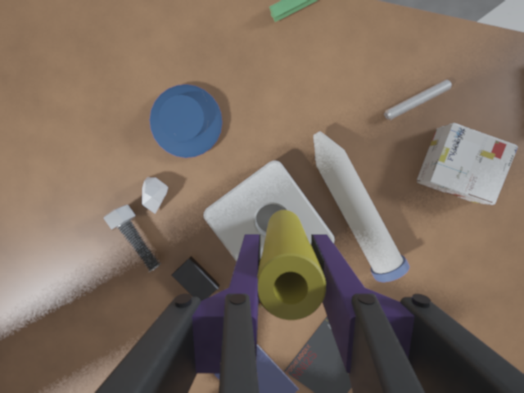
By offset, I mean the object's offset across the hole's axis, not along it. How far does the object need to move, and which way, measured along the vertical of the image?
2.5 mm toward the top
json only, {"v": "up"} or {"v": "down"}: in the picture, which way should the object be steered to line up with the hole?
{"v": "up"}
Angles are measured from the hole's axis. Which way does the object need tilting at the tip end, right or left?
Left
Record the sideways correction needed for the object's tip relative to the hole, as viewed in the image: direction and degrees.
Left, 3°
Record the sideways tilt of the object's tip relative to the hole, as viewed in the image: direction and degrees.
Right, 3°
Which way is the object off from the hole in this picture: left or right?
right
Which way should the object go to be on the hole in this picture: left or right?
left
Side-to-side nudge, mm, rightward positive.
-8.6 mm
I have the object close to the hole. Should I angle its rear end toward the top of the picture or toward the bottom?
Top
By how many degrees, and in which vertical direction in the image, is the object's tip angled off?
2° up
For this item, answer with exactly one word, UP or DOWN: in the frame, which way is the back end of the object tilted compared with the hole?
DOWN
